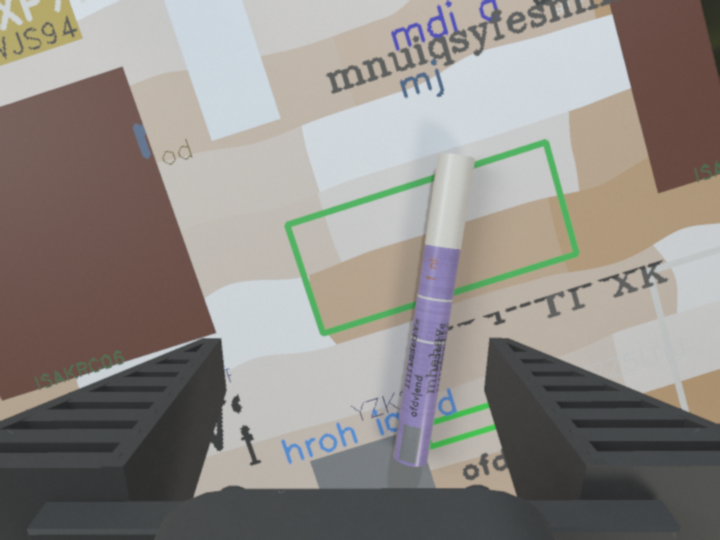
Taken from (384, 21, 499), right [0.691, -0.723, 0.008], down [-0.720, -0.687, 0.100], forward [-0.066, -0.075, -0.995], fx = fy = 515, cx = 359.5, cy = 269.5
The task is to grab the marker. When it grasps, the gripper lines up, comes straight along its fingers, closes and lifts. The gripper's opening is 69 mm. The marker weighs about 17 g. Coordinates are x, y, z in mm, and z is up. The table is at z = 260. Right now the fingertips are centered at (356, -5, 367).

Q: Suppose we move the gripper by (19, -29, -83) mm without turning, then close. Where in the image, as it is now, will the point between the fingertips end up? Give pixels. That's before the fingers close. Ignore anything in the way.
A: (435, 325)

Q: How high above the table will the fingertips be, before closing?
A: 24 mm

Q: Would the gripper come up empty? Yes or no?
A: Yes
